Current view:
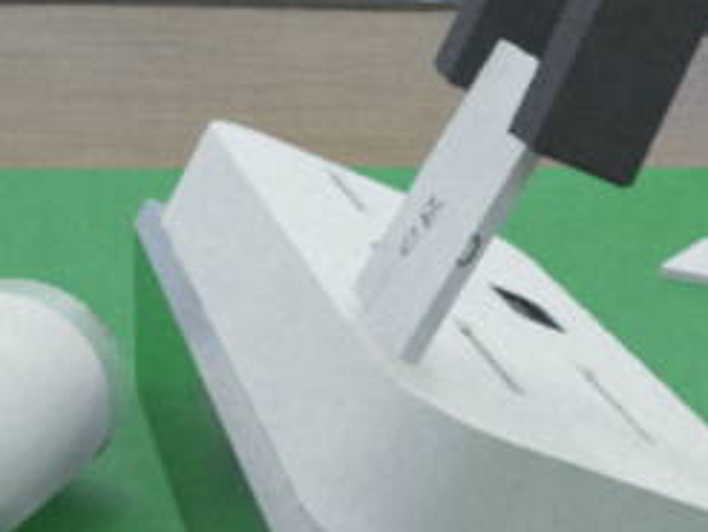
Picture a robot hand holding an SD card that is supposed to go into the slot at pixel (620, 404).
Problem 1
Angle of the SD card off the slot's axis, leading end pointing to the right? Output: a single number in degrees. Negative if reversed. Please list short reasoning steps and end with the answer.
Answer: Leading end at (380, 326)
20 mm back along its center line: (480, 161)
If it were straight, that would be at (469, 156)
The difference has a component of 11.3 px to the right
At about 9.81 px/mm, that's 11.3 / 9.81 = 1.2 mm
Its rear end leans asin(1.2 / 20) = 3° that way, so its leading end points to the left
So: -3
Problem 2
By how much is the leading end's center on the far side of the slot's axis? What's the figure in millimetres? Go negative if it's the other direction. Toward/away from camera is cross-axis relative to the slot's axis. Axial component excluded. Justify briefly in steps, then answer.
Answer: Leading end at (380, 326), slot at (620, 404)
Gap along the axis ≈ 1.4 mm
Pushed straight in, it lands at (374, 338)
Its miss has a component of 46.8 px nearer to the camera
Scale that way ≈ 1.81 px/mm
Offset = 46.8 / 1.81 = 25.9 mm
So: -25.9
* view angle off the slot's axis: 79°
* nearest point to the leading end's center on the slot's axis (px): (625, 394)
